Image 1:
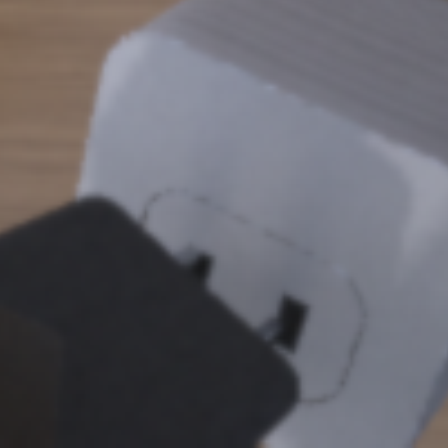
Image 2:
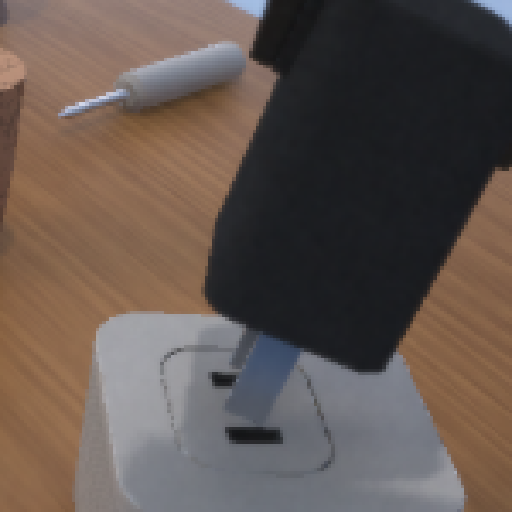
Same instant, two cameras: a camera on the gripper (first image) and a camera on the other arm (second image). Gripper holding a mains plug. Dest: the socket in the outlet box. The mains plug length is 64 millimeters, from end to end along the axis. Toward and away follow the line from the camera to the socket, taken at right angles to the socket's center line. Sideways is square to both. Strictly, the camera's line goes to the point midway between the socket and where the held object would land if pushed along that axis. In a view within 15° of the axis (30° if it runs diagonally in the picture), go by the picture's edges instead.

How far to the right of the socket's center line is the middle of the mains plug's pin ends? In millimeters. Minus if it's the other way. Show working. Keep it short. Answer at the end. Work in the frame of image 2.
Tip at (244,393), socket at (245,407)
Gap along the axis ≈ 1.3 mm
Pushed straight in, it lands at (242,400)
Its miss has a component of 4.6 px left
Scale that way ≈ 6.68 px/mm
Offset = 4.6 / 6.68 = 0.7 mm
Answer: -0.7

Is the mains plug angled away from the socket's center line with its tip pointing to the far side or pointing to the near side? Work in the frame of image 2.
Near side

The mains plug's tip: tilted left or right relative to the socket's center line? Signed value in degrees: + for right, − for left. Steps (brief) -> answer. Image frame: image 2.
Tip at (244,393)
50 mm back along its center line: (390,97)
If it were straight, that would be at (317,83)
The difference has a component of 74.9 px right
At about 7.82 px/mm, that's 74.9 / 7.82 = 9.6 mm
Its tail end leans asin(9.6 / 50) = 11° that way, so its tip points left
Answer: -11

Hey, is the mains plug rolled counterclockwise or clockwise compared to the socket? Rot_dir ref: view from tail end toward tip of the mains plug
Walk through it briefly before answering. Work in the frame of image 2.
Across its tip, its midline runs from (225,385) to (263,401)
Matched to the socket, that would run from (225,389) to (263,397)
So it's rolled about 16° clockwise
Answer: Clockwise

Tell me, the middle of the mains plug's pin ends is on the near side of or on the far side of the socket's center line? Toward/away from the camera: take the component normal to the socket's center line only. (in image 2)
Far side

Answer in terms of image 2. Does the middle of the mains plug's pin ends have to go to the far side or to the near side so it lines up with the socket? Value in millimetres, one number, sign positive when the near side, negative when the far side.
+1.5

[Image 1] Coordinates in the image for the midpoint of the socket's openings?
(241,300)

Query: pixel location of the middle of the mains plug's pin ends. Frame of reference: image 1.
(223,300)

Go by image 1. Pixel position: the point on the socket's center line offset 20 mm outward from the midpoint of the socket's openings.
(145,391)

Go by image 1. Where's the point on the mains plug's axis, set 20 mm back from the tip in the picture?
(131,360)

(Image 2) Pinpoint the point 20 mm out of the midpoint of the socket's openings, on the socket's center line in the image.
(273,295)

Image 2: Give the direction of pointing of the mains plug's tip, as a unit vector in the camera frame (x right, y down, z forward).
[-0.29, 0.74, 0.60]

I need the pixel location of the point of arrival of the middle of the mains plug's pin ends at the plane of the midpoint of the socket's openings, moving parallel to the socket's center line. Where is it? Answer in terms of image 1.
(229,294)

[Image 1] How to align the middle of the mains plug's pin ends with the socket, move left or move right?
Right
